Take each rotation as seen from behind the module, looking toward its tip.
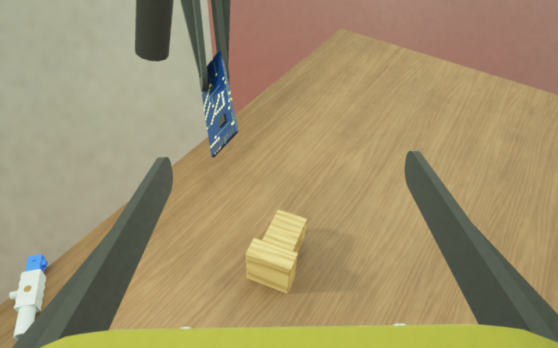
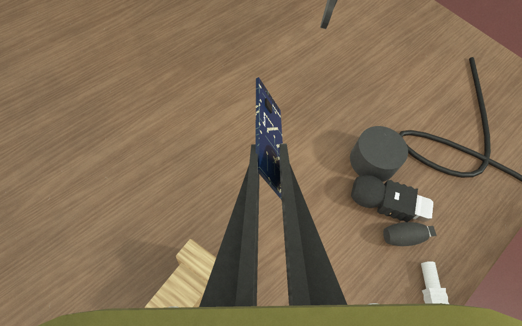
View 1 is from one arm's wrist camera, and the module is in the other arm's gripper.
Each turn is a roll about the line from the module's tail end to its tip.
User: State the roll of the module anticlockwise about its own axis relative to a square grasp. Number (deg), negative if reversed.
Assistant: 27
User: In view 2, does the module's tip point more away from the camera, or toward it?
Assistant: Away
